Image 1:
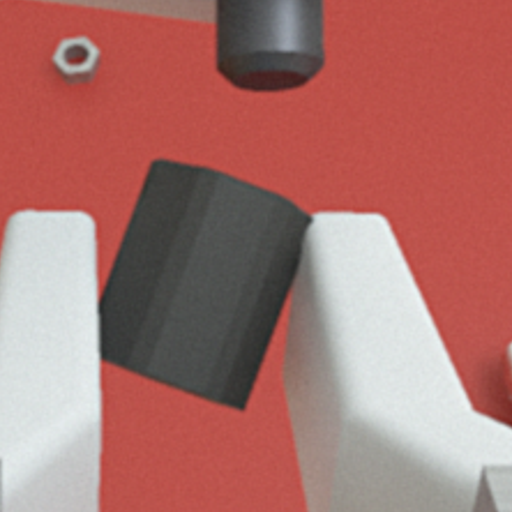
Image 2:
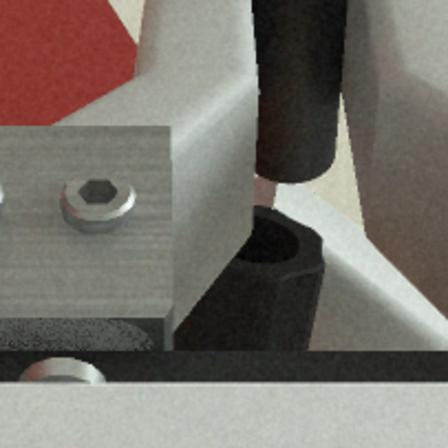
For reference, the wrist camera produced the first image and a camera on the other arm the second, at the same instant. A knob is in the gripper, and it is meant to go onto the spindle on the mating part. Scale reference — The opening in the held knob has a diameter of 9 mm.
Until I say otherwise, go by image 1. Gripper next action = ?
Swing the knob's back end 21° to the right and 3° toward the viewer, pivoting on its leading end. Move the knob 3 mm to the right and 2 mm toward the viewer. Then slide it straight on.
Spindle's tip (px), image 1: [270, 81]
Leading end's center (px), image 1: [232, 190]
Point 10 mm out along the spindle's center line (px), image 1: [270, 202]
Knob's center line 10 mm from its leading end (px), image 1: [189, 303]
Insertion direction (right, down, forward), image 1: [0.01, -0.99, 0.12]
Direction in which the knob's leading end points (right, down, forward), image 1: [0.35, -0.94, 0.00]
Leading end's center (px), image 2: [253, 238]
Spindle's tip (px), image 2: [287, 158]
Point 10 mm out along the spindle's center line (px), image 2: [283, 231]
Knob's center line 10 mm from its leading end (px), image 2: [236, 327]
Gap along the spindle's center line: 8 mm
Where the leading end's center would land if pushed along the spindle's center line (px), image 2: [255, 176]
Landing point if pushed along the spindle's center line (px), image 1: [232, 90]
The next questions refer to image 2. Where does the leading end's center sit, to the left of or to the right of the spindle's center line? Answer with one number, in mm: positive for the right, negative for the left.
-3
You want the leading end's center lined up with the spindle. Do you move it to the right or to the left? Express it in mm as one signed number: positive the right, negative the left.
+3
